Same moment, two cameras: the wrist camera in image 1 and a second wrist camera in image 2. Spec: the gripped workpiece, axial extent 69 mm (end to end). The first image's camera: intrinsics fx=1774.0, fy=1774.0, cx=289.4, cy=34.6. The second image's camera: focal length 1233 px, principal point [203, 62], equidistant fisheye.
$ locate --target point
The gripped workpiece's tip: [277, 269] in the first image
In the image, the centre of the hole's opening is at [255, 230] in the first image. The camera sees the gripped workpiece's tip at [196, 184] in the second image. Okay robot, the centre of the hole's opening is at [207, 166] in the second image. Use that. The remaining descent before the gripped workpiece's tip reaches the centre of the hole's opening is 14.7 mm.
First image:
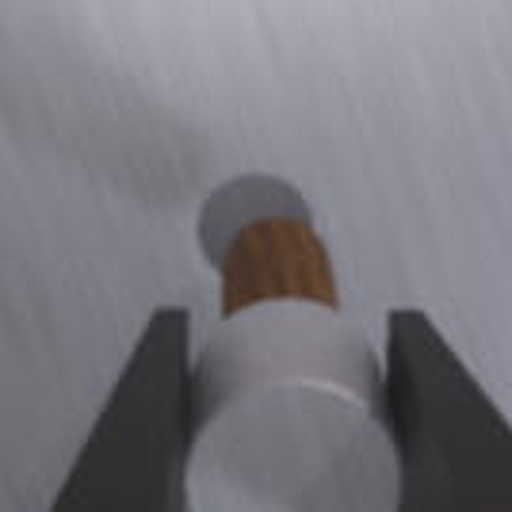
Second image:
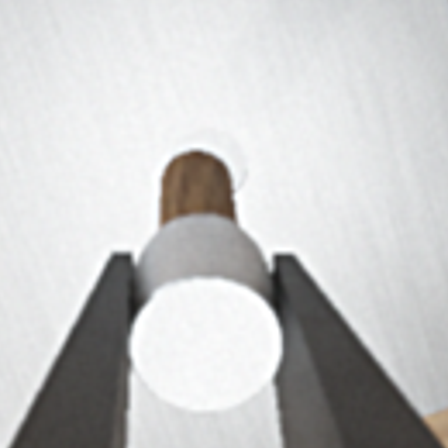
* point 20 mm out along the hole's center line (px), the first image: [257, 275]
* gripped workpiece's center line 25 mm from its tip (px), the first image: [281, 332]
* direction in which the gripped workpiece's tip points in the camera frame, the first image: [-0.03, -0.17, 0.99]
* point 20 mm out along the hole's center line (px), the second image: [211, 198]
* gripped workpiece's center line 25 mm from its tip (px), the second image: [199, 232]
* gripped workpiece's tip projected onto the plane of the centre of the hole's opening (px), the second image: [194, 161]
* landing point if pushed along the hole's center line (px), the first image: [274, 236]
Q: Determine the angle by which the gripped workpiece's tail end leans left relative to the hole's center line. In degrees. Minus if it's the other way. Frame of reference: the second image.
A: 0
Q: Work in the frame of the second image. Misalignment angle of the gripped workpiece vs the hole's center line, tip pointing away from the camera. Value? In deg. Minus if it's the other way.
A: -1
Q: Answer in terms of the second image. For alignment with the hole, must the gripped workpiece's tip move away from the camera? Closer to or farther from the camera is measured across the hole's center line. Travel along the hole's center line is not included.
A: yes
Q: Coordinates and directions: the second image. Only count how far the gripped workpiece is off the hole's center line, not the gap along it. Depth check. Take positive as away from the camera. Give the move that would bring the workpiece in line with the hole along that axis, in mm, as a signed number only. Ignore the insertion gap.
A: +1.2
